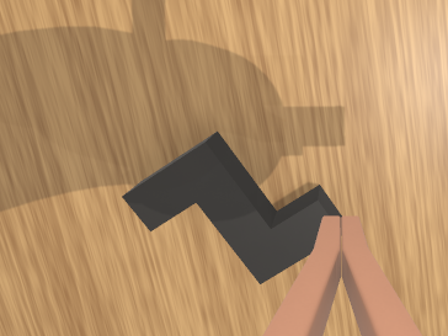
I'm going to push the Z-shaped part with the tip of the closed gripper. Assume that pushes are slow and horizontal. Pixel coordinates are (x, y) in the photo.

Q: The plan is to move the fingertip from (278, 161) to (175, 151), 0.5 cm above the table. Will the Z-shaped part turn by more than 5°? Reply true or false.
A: true

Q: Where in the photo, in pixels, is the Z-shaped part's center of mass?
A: (238, 207)
